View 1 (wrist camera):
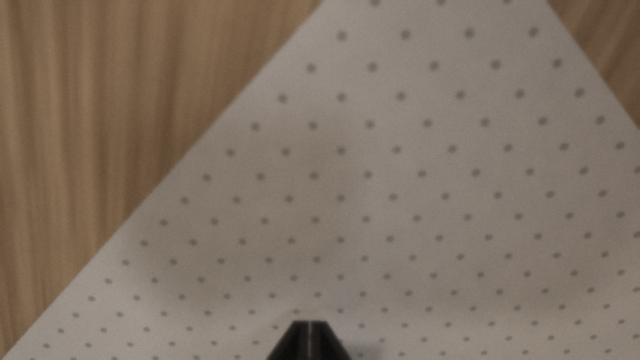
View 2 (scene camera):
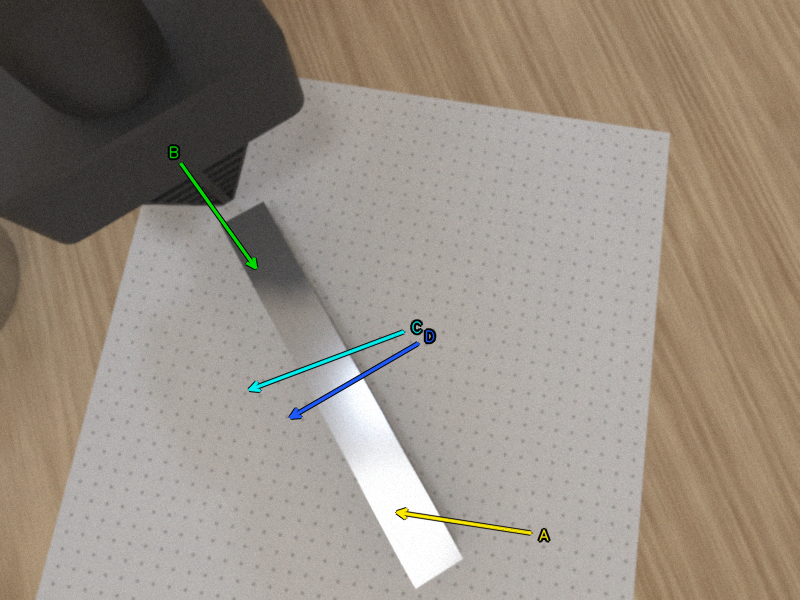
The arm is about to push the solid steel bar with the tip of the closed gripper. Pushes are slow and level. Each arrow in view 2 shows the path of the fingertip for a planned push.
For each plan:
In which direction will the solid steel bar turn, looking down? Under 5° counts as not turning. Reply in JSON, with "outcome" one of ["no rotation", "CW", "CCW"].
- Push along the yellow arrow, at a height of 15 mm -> {"outcome": "CW"}
